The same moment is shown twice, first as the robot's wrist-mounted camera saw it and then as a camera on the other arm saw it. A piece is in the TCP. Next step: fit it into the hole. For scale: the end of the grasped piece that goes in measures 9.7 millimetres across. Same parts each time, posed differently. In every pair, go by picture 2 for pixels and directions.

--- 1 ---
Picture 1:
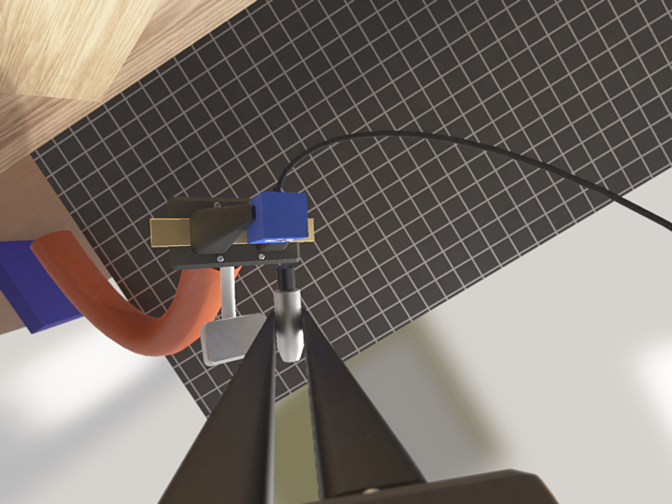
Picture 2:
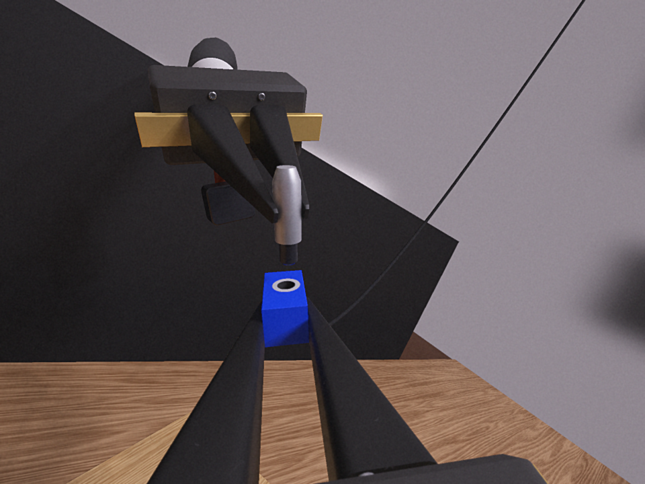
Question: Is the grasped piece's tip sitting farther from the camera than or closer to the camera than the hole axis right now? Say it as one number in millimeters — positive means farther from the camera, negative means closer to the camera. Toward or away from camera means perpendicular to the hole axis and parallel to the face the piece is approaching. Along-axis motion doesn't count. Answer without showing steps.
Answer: 0.5
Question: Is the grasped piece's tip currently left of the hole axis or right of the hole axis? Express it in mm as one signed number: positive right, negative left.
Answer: 2.2
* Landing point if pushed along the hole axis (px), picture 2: [290, 284]

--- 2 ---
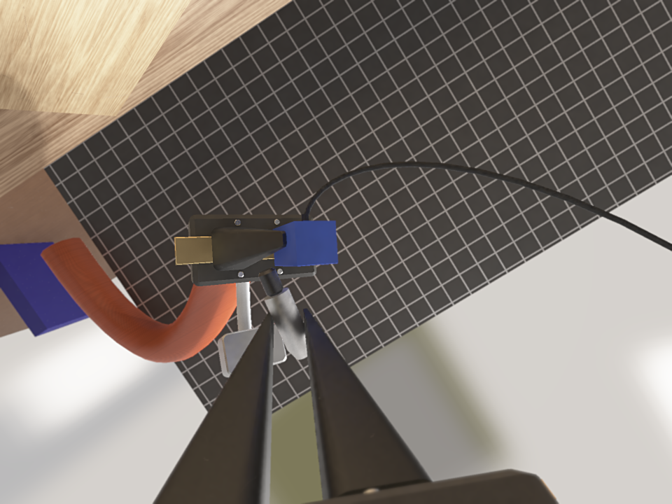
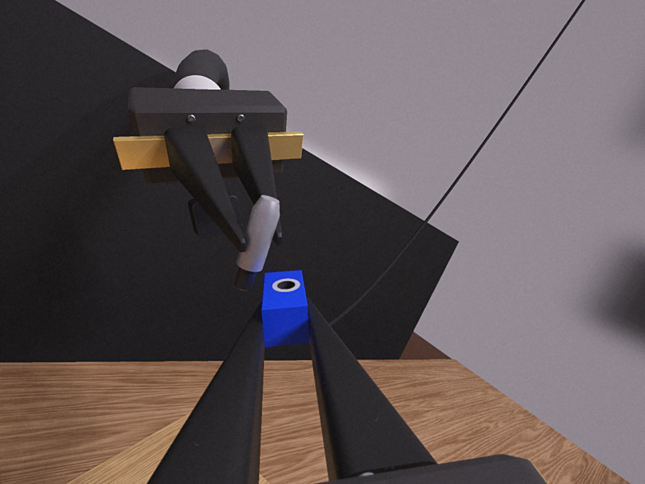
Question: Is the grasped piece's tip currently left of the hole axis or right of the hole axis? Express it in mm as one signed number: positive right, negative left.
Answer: -23.8
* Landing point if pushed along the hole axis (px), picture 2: [242, 289]
